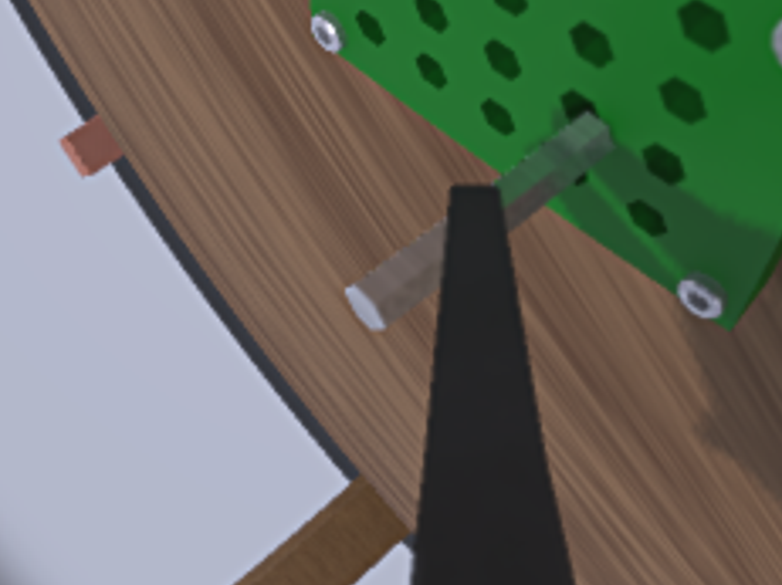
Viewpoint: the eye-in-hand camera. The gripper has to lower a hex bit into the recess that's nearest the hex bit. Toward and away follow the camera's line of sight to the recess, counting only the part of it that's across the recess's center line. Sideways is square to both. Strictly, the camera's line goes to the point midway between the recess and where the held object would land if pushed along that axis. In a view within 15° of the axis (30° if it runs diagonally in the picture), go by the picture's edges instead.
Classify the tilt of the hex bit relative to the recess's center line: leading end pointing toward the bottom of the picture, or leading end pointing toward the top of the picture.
down
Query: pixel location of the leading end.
x=596, y=132
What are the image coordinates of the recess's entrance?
x=580, y=110
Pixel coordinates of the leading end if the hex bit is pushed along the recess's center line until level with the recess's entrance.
x=597, y=130
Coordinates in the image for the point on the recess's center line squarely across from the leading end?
x=578, y=112
